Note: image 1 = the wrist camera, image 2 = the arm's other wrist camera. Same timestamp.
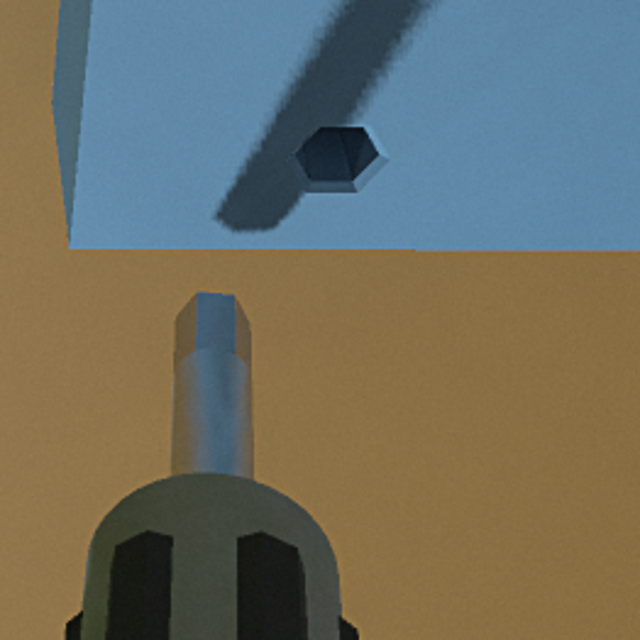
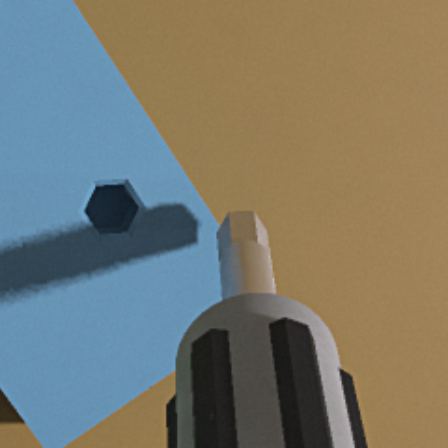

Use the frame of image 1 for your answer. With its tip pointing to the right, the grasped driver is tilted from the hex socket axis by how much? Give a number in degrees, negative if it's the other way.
4

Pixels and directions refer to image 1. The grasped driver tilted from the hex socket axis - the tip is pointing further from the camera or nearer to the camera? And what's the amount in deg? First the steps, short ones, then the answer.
Tip at (213, 319)
30 mm back along its center line: (211, 529)
If it were straight, that would be at (269, 620)
The difference has a component of 82.9 px nearer to the camera
At about 9.28 px/mm, that's 82.9 / 9.28 = 8.9 mm
Its rear end leans asin(8.9 / 30) = 17° that way, so its tip points further from the camera
Final answer: further, 17 deg

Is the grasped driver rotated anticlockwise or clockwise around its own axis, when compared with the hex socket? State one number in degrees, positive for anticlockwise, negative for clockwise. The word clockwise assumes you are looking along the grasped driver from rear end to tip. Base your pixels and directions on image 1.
0

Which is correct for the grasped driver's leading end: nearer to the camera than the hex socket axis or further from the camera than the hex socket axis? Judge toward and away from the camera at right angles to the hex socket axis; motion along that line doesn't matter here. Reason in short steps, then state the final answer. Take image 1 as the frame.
Tip at (213, 319), hex socket at (338, 159)
Gap along the axis ≈ 6.9 mm
Pushed straight in, it lands at (201, 260)
Its miss has a component of 71.4 px further from the camera
Scale that way ≈ 9.07 px/mm
Offset = 71.4 / 9.07 = 7.9 mm
Final answer: further

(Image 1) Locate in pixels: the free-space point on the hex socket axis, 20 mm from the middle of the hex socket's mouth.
(386, 338)

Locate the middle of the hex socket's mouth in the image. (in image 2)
(112, 209)

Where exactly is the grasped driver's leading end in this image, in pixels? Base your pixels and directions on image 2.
(241, 230)

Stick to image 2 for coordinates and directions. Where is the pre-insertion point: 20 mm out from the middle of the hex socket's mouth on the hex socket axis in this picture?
(133, 227)

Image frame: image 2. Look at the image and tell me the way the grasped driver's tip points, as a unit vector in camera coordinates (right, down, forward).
[-0.06, -0.52, 0.85]

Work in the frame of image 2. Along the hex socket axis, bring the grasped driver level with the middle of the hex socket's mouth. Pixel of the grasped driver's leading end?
(230, 224)

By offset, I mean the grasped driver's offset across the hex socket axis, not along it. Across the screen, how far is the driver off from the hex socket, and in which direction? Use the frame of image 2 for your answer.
14.4 mm to the right
